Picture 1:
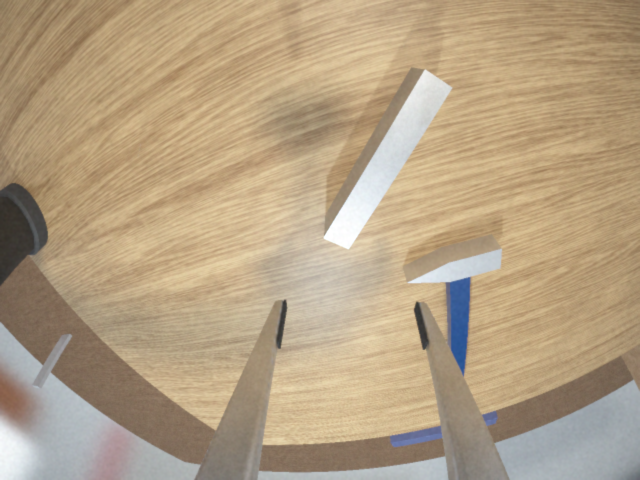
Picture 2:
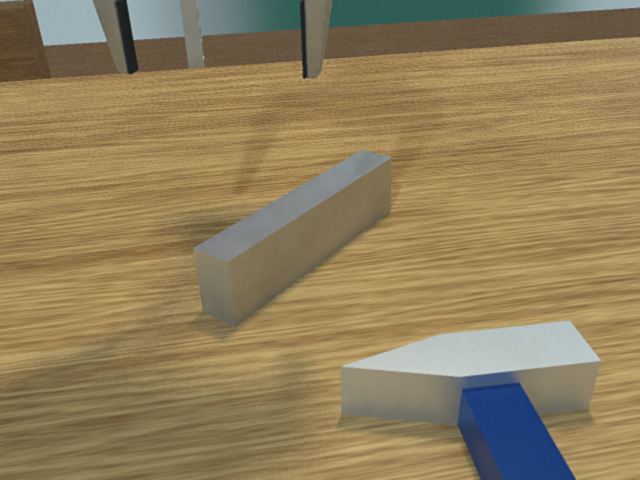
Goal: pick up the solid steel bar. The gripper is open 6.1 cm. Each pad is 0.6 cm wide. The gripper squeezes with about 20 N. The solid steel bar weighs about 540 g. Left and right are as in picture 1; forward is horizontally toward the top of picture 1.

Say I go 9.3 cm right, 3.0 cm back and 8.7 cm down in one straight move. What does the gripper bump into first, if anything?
The hammer
